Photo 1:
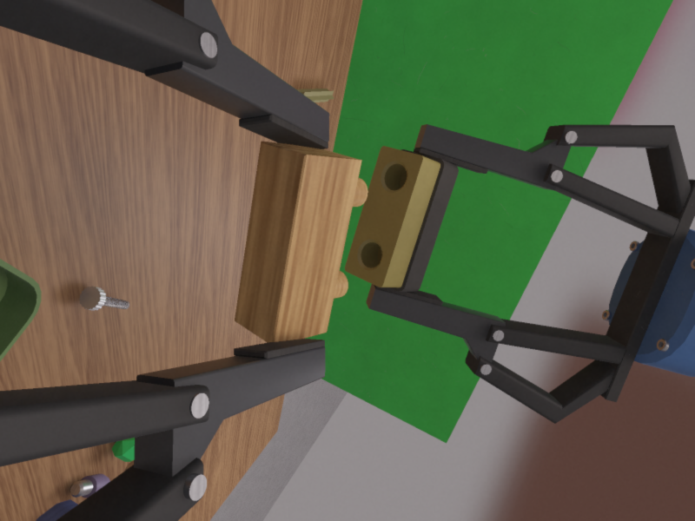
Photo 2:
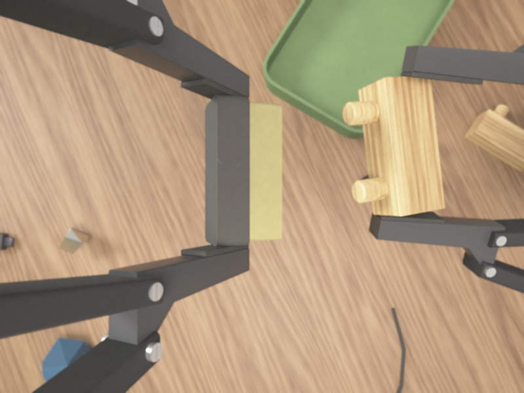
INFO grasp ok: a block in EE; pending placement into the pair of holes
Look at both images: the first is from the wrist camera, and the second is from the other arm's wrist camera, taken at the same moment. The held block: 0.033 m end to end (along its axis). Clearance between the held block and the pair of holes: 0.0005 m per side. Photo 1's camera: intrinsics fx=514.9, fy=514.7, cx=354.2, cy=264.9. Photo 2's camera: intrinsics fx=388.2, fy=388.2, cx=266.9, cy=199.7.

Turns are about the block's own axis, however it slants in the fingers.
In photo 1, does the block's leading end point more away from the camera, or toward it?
Away
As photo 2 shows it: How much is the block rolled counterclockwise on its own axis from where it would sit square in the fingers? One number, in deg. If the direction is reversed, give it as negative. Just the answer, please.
20
